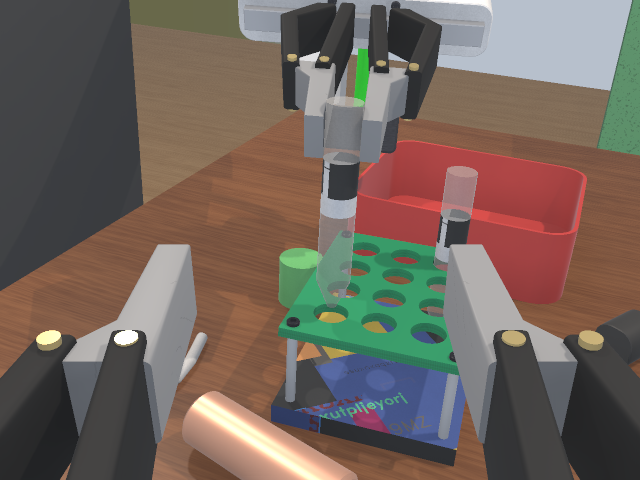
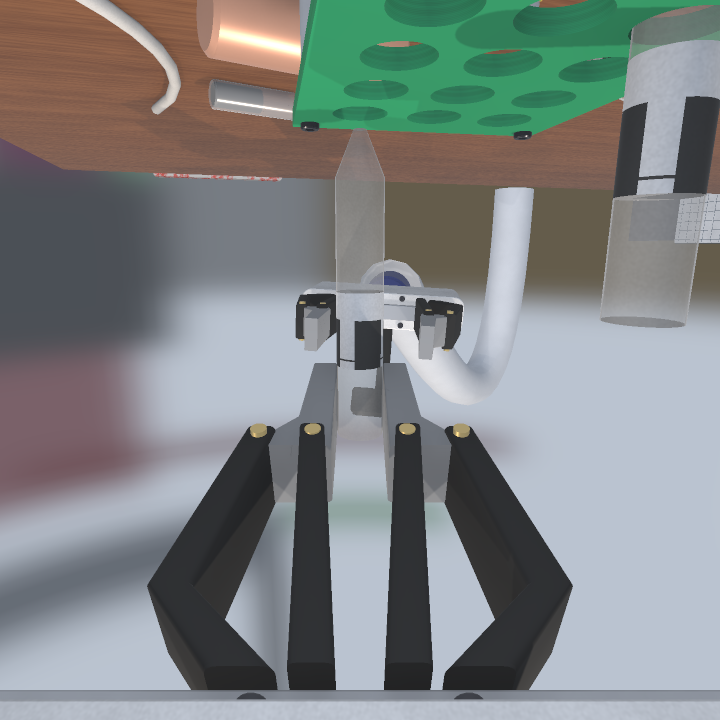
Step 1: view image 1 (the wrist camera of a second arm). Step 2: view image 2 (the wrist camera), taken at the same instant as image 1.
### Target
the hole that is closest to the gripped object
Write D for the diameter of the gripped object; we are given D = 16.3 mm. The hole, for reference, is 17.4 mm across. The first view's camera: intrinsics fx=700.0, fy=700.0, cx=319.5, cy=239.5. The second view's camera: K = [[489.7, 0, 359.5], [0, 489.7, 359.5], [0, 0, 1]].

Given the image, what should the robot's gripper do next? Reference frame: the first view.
It's lined up and straight, so guide it straight in.
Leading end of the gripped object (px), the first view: [331, 305]
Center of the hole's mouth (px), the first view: [331, 312]
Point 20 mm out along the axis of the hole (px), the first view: [333, 277]
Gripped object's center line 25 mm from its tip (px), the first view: [334, 261]
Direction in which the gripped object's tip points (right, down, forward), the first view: [-0.05, 0.89, 0.45]
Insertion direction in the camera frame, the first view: [-0.05, 0.89, 0.45]
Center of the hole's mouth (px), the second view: [360, 113]
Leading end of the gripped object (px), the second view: [359, 129]
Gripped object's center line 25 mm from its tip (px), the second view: [359, 211]
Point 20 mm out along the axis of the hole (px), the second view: [360, 181]
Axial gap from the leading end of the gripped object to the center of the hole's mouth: 0.0044 m
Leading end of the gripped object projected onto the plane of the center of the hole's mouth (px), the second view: [359, 114]
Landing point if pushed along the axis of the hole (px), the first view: [330, 313]
